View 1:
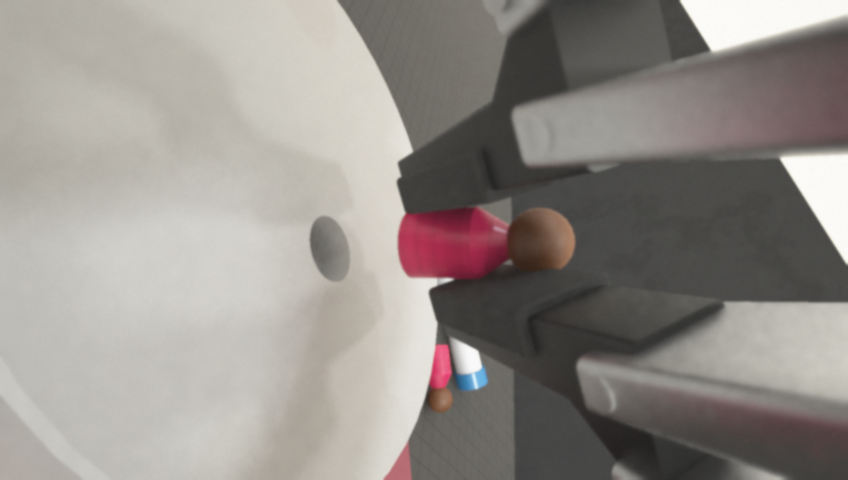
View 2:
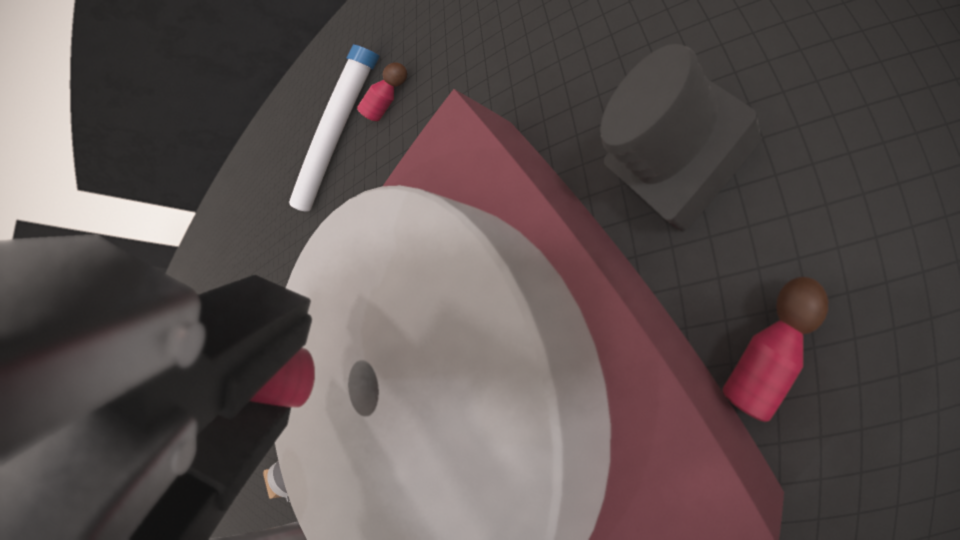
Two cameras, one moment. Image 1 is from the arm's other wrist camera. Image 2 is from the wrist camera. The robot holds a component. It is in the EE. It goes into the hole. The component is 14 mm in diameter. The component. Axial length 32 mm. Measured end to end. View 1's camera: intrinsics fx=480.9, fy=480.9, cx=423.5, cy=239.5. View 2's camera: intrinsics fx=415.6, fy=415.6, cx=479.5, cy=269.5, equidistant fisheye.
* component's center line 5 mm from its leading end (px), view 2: (281,374)
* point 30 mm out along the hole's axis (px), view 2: (249,392)
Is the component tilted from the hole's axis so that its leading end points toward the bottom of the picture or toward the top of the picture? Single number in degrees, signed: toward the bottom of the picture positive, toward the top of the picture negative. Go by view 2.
9.5
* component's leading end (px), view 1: (410,243)
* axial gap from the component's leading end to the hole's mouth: 17.7 mm
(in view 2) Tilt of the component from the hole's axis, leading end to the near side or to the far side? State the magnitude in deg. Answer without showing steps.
far side, 6.7°
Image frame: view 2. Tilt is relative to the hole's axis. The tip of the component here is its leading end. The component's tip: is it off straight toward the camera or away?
Away, by 6.7°.
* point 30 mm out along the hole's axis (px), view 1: (460,216)
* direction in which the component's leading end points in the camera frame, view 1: [-0.94, 0.02, 0.34]
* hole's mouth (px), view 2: (362,388)
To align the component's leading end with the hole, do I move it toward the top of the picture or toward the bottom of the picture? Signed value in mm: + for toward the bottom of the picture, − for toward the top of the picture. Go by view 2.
3.1
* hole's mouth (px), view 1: (331,248)
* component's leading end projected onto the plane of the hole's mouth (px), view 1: (337,260)
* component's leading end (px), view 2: (300,377)
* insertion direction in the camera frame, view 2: [0.66, 0.12, 0.74]
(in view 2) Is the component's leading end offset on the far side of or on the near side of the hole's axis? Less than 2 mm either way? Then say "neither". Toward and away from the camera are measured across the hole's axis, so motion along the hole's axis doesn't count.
neither
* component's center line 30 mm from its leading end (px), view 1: (562,241)
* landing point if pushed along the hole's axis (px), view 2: (363,376)
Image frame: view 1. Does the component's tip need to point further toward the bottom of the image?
Yes
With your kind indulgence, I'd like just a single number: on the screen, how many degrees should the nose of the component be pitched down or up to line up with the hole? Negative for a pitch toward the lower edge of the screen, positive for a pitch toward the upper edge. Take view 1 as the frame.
-11.5°
